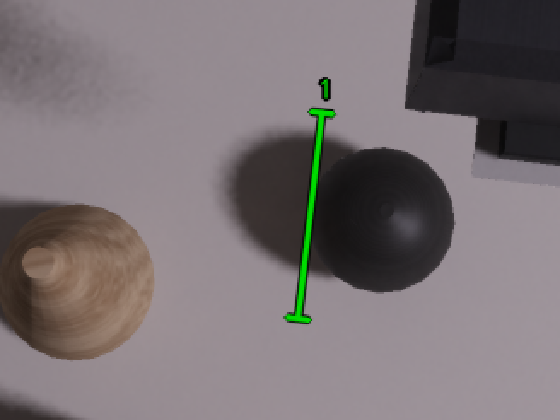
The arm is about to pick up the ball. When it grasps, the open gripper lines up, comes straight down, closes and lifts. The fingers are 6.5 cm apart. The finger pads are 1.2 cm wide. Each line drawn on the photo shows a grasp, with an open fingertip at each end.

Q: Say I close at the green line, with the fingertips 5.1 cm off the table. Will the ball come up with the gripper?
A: No.
